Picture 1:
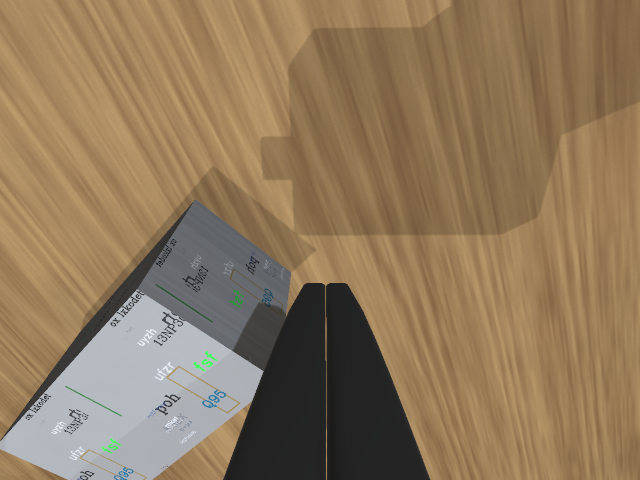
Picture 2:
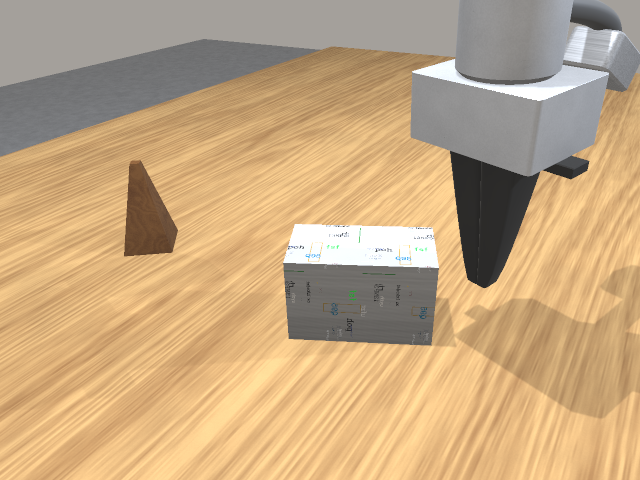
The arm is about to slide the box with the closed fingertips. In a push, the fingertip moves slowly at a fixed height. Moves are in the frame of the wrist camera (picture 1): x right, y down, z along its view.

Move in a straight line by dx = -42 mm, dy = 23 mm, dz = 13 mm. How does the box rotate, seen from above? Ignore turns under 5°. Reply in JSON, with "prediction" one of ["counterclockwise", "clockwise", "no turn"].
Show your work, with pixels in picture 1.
The push goes from (325, 296) to (208, 355).
In picture 1, it goes mostly left.
The center of mass is at (158, 350). Projected to the push's height, it's at (141, 386).
The push's line passes through the center of mass.
Pushing left, through the center of mass, slides it with almost no turn.
Answer: {"prediction": "no turn"}
